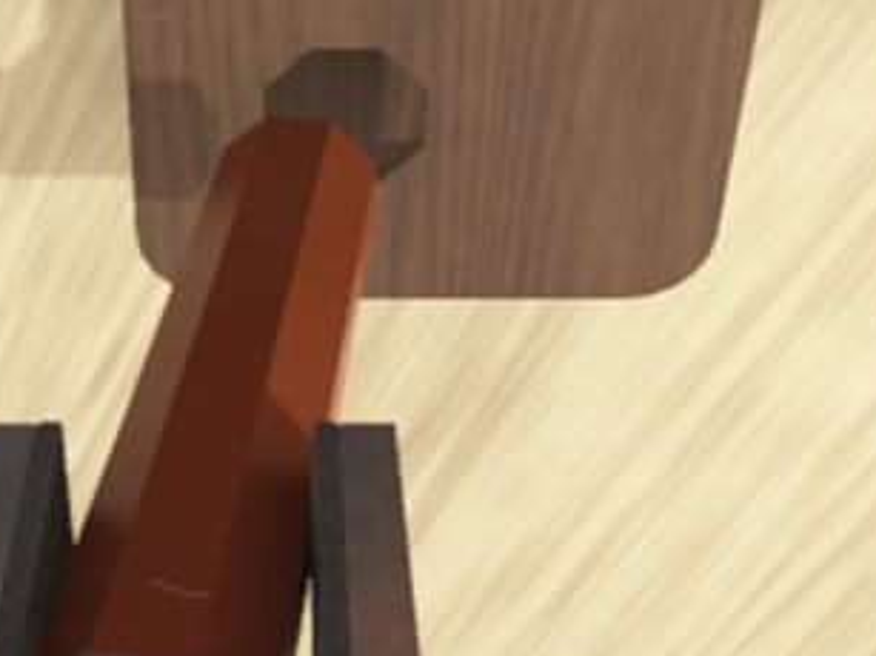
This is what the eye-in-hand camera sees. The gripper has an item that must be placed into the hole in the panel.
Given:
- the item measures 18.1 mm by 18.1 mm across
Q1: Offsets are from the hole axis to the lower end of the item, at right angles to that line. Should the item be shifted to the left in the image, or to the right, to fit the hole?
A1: It should be shifted to the right.

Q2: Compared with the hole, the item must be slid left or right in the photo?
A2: Right

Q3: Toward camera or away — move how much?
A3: 2.7 mm toward the camera.

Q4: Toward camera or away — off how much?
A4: 2.7 mm away from the camera.

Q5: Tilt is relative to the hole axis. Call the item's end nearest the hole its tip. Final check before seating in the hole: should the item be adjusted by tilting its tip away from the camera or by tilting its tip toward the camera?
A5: It should be adjusted by tilting its tip 2° toward the camera.

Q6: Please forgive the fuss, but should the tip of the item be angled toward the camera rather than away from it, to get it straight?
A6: Yes

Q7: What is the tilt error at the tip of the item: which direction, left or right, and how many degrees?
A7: Right, 11°

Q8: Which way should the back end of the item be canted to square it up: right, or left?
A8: It should be canted right.

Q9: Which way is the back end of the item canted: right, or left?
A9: It's canted left.
